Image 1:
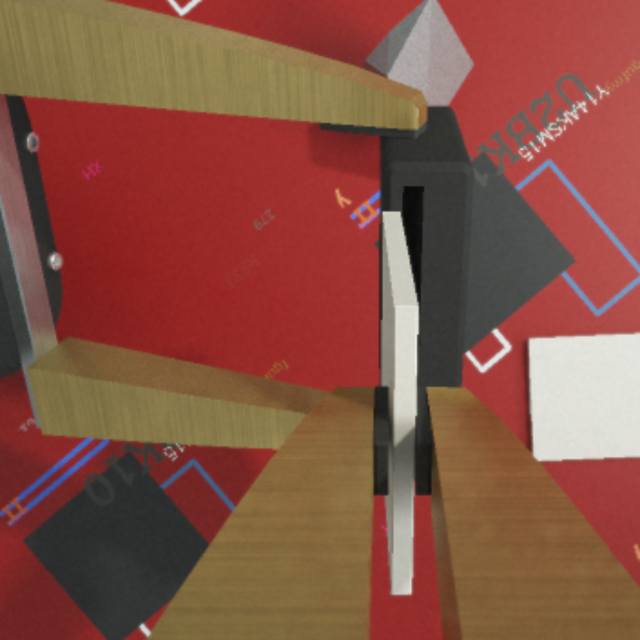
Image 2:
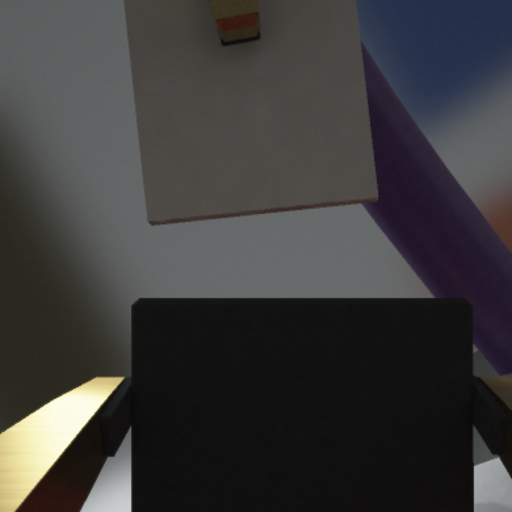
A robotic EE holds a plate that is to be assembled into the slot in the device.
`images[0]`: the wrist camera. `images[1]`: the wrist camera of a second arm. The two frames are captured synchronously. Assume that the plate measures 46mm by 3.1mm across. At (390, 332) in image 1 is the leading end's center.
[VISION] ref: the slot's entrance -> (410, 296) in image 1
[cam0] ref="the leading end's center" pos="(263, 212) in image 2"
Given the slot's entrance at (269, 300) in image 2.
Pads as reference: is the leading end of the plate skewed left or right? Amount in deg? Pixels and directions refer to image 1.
left, 2°

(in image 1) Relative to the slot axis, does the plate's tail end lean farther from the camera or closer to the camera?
closer

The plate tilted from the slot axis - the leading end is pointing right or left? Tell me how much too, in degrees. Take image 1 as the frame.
left, 1°

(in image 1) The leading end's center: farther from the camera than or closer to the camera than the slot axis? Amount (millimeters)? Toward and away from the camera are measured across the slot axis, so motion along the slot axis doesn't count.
closer, 1.4 mm

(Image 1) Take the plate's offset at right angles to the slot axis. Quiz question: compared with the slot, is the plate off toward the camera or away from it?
Toward it
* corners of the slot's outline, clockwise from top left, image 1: (403, 186), (423, 186), (417, 393), (399, 393)
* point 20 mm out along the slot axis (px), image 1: (415, 343)
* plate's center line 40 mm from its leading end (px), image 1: (400, 433)
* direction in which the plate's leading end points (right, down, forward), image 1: [-0.05, -0.43, 0.90]
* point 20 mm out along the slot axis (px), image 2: (269, 204)
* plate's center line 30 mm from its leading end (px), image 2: (247, 64)
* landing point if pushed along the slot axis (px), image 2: (264, 297)
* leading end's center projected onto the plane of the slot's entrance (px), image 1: (388, 292)

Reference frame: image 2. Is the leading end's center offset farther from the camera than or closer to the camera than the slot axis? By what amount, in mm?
closer, 4.6 mm

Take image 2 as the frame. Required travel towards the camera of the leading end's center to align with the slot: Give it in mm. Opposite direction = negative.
-4.6
